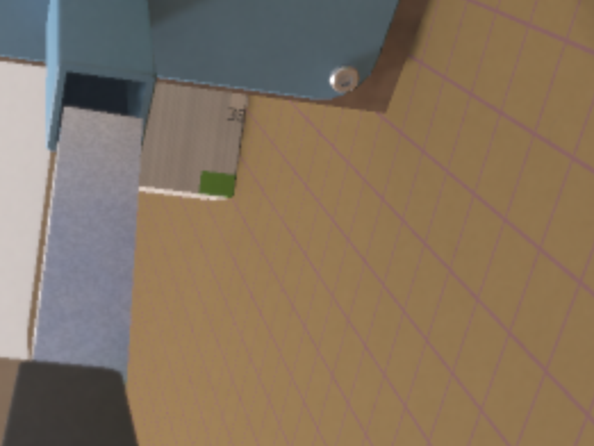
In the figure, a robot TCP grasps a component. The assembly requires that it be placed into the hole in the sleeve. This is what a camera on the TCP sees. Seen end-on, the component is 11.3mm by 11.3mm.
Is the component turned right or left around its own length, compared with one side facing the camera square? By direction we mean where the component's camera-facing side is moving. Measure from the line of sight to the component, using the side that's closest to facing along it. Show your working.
Across its tip, its midline runs from (59, 136) to (135, 148)
Square to the camera, that would run from (59, 139) to (136, 146)
So it's rolled about 4° right
=> right
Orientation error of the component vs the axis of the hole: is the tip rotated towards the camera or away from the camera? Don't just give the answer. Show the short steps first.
Tip at (97, 143)
30 mm back along its center line: (83, 293)
If it were straight, that would be at (103, 266)
The difference has a component of 28.3 px away from the camera
At about 6.24 px/mm, that's 28.3 / 6.24 = 4.5 mm
Its rear end leans asin(4.5 / 30) = 9° that way, so its tip points towards the camera
=> towards
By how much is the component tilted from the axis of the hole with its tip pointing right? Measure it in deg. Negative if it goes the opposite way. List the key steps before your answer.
Tip at (97, 143)
30 mm back along its center line: (83, 293)
If it were straight, that would be at (103, 266)
The difference has a component of 21.6 px left
At about 7.73 px/mm, that's 21.6 / 7.73 = 2.8 mm
Its rear end leans asin(2.8 / 30) = 5° that way, so its tip points right
=> 5
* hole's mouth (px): (99, 113)
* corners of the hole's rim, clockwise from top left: (66, 71), (146, 82), (131, 154), (54, 144)
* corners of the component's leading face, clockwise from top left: (64, 105), (142, 117), (128, 178), (54, 166)
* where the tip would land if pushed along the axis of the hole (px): (96, 117)
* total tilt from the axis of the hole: 10°
